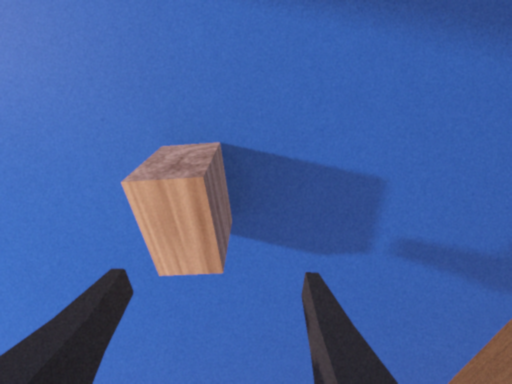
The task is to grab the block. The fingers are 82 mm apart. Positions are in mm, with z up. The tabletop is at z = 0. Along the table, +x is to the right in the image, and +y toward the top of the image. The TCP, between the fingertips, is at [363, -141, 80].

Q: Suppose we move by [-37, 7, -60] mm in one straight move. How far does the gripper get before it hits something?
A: All the way
